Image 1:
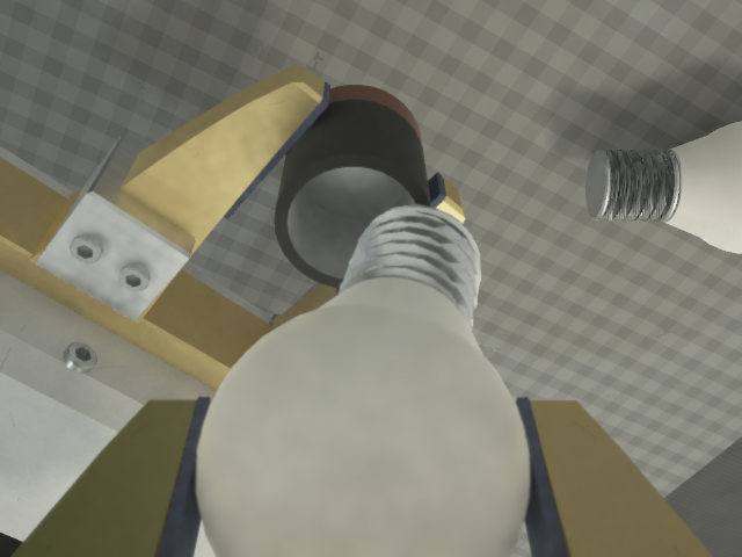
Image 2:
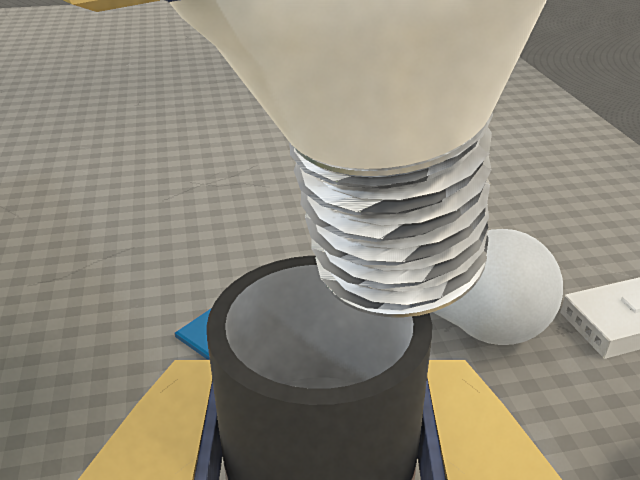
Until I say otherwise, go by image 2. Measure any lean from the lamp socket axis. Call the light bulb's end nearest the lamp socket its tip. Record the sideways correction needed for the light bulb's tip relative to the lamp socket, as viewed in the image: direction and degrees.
Left, 8°
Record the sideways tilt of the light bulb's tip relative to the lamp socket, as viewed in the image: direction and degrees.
Right, 8°
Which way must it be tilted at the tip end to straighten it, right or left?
left
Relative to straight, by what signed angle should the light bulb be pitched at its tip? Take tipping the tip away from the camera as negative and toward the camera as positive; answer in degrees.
+9°
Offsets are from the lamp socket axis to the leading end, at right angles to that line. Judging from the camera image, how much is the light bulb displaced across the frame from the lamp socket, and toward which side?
8 mm toward the right
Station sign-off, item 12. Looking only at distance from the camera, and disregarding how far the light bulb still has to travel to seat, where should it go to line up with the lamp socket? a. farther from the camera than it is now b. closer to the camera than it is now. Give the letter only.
b
